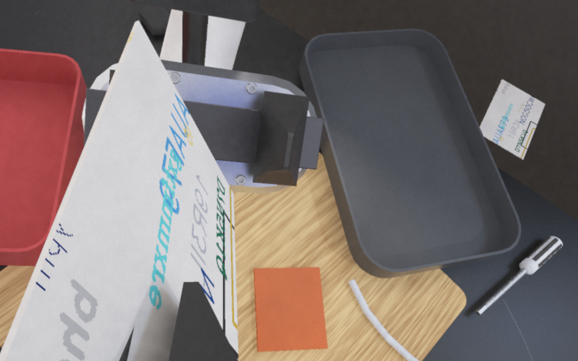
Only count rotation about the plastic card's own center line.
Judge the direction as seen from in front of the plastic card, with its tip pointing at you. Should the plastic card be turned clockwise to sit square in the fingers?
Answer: no
